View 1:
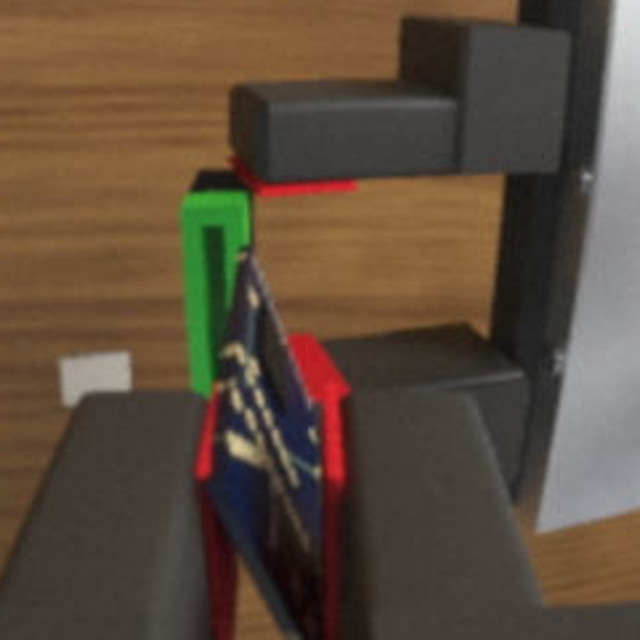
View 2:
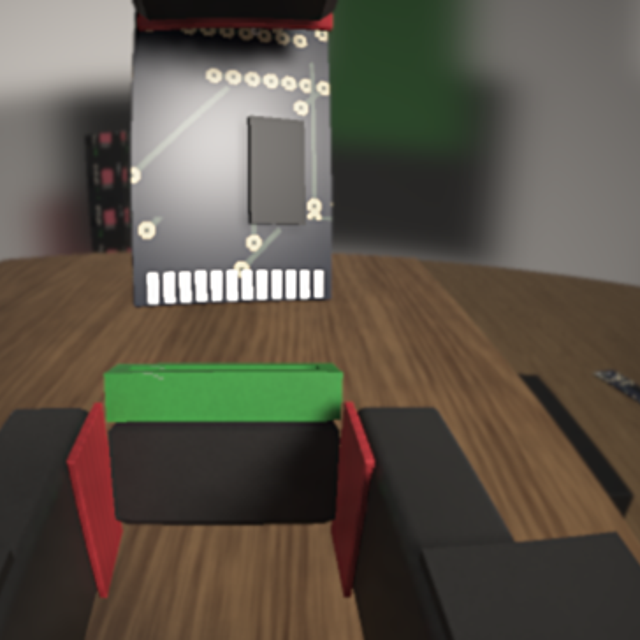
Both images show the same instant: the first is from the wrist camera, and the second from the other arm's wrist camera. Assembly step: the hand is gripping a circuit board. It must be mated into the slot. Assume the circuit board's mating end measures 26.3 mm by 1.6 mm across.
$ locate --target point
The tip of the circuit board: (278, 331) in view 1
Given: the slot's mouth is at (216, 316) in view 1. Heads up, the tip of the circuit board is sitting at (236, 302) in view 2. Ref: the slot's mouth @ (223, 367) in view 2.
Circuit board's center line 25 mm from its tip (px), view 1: (276, 432)
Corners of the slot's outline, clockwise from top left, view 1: (201, 225), (224, 225), (231, 399), (210, 399)
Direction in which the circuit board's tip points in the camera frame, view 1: [-0.07, -0.52, 0.85]
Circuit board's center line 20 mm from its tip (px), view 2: (235, 148)
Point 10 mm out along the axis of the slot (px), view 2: (223, 299)
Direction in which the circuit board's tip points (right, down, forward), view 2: [0.01, 0.96, 0.27]
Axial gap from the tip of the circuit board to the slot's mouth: 10 mm
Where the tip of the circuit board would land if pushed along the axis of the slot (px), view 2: (237, 378)
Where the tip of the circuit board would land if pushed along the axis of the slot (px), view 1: (279, 302)

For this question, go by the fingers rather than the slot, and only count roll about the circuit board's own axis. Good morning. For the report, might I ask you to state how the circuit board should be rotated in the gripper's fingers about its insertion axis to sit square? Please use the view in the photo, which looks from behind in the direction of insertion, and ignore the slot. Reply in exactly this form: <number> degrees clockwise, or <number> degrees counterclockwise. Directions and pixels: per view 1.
19 degrees clockwise

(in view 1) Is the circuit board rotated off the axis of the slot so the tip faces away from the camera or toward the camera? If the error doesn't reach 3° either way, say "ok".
ok

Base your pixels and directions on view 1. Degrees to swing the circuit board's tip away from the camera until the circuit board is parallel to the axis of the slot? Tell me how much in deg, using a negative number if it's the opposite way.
1

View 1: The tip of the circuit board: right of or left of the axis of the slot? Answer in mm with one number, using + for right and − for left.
9

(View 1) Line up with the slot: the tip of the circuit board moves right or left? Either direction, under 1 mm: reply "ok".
Left

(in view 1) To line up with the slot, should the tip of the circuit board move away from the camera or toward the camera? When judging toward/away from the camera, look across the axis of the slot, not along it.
Away

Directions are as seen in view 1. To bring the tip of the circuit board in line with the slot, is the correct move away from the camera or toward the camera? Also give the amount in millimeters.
4 mm away

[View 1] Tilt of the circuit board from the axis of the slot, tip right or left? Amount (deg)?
1° left

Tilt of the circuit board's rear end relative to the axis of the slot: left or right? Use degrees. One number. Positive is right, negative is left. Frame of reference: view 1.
1

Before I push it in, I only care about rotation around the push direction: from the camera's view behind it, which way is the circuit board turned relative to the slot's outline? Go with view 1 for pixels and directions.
Counterclockwise

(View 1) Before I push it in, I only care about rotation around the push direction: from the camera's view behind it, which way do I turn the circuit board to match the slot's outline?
Clockwise

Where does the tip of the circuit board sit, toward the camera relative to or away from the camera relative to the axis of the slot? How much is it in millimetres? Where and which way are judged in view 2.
9 mm toward
